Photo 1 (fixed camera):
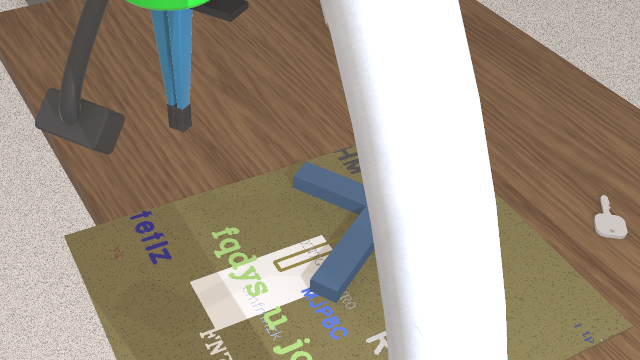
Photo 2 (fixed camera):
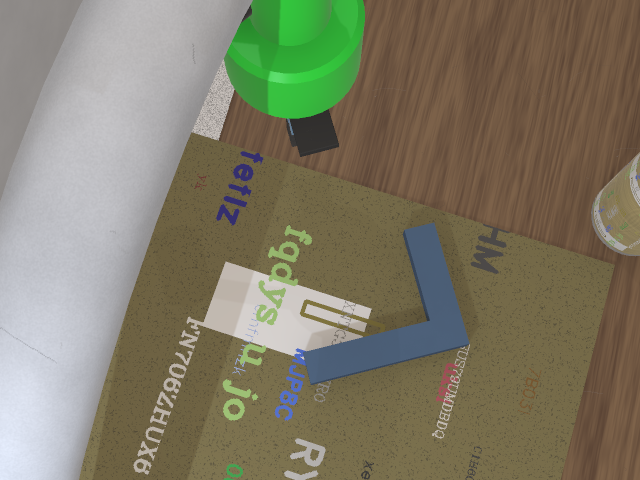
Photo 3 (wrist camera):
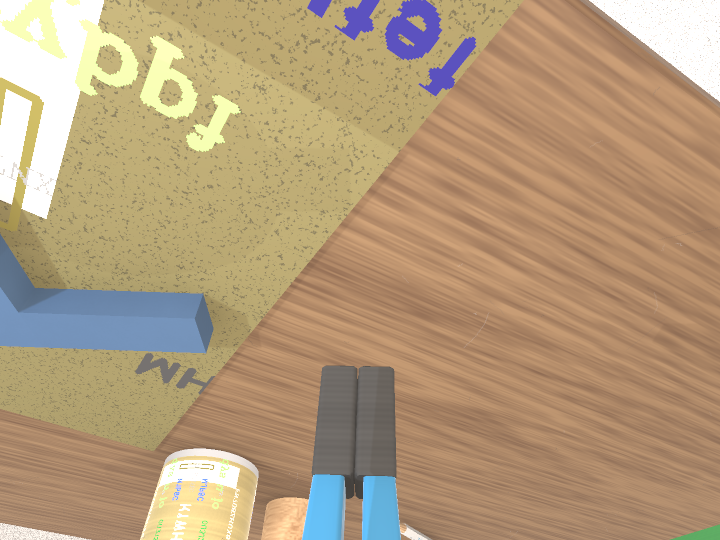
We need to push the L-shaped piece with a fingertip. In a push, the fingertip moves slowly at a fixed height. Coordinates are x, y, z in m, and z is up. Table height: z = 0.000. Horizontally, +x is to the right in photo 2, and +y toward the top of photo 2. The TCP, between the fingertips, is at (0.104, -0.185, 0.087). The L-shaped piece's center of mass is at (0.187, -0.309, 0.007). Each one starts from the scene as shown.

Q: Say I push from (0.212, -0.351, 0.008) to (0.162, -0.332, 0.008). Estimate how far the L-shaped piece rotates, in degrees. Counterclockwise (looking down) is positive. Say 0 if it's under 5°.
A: -17

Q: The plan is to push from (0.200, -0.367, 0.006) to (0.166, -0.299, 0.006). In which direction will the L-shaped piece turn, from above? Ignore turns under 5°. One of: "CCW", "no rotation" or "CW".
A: CW

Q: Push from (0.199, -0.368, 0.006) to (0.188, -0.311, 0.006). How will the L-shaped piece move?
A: It slides along with almost no turn.
